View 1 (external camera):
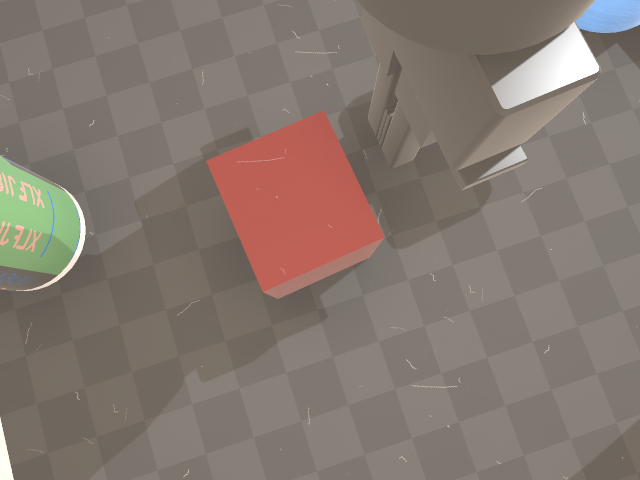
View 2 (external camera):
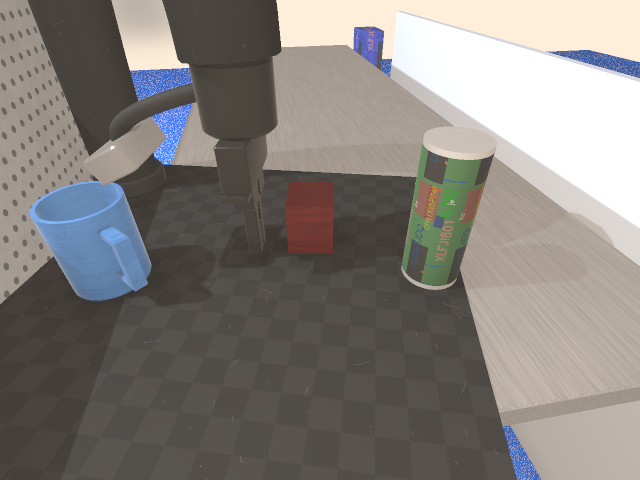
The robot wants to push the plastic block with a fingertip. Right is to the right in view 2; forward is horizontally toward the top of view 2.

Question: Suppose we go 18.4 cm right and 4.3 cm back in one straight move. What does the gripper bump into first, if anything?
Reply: The plastic block
